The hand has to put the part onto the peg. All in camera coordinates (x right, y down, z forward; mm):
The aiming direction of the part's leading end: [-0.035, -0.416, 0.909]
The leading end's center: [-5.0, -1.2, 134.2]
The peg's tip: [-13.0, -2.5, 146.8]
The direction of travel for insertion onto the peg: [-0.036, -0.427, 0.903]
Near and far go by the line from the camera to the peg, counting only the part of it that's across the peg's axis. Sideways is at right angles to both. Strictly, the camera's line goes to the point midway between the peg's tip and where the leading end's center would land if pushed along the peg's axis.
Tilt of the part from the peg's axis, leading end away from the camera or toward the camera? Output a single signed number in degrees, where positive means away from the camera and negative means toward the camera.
1

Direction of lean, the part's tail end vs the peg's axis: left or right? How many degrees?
0°

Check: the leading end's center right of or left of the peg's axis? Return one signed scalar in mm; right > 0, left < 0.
7.2

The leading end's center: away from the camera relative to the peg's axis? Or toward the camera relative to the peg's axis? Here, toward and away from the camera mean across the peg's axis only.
Toward
